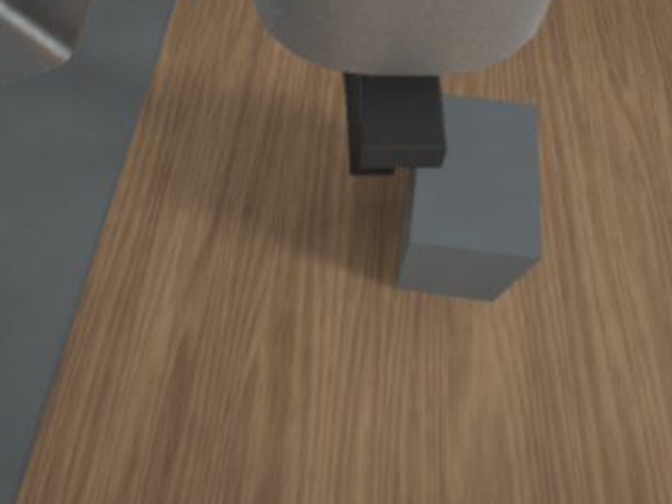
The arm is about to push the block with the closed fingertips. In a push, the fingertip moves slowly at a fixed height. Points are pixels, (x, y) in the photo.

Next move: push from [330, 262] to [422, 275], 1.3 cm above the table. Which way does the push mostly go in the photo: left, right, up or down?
right

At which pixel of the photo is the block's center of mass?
[461, 204]

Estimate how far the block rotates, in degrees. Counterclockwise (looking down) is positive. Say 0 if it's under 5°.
25
